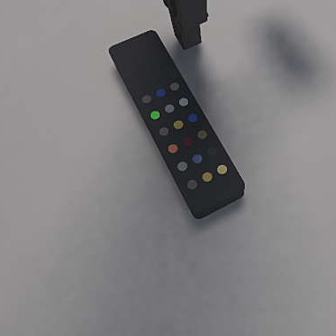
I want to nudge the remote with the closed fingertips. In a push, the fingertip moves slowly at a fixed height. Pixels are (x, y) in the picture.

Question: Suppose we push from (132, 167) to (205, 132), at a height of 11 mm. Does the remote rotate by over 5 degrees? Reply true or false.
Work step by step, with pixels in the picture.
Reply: In the picture, it goes mostly right.
The center of mass is at (173, 118).
The push's line passes below the center of mass.
Pushing right, below the center of mass, turns it counterclockwise.
Answer: true
